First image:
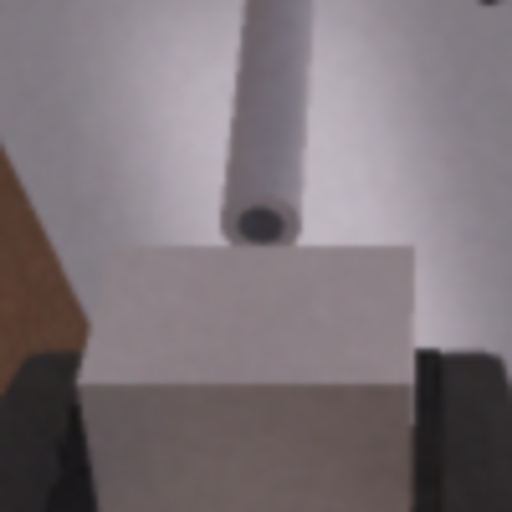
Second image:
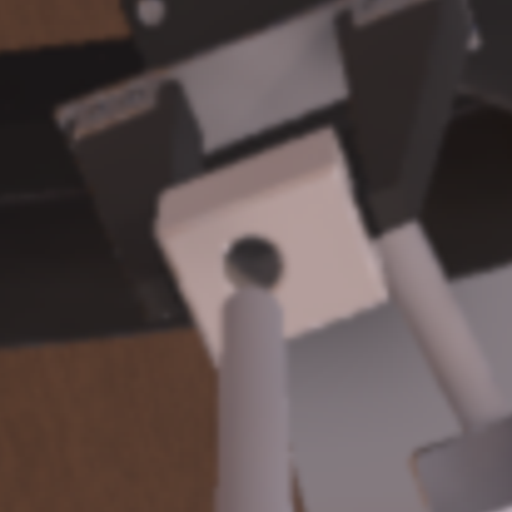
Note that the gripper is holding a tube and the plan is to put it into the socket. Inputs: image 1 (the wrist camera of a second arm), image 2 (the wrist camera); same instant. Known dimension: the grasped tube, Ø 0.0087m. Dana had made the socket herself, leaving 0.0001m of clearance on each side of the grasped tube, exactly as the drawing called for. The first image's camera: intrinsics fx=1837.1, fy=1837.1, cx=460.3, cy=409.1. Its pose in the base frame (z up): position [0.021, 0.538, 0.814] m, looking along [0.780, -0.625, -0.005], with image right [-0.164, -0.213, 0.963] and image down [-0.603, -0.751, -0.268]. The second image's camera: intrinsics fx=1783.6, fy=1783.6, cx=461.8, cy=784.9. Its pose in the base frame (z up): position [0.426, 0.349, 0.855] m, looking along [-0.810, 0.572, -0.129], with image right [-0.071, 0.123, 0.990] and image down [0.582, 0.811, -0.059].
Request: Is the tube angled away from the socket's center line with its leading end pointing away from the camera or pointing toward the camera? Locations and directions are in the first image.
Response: away

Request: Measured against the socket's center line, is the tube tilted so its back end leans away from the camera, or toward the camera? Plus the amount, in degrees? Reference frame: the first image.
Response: toward, 4°

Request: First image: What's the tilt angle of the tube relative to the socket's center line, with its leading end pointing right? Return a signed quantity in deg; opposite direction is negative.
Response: 2

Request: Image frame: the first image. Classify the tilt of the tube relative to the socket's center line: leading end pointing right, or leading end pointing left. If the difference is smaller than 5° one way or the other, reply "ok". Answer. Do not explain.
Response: ok

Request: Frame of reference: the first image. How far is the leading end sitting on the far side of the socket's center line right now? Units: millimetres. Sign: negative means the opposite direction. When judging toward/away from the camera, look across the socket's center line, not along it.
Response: 0.0
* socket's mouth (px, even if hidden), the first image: (243, 344)
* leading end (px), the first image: (260, 225)
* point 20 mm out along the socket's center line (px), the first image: (260, 229)
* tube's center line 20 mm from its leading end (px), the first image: (269, 117)
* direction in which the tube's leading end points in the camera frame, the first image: [0.02, 0.69, -0.72]
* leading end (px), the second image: (252, 316)
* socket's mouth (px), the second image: (252, 267)
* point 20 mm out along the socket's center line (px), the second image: (252, 314)
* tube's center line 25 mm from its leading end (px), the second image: (253, 399)
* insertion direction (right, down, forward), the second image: [-0.10, -0.56, 0.82]
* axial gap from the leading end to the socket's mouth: 20.7 mm
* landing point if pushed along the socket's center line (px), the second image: (252, 267)
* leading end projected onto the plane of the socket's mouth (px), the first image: (242, 344)
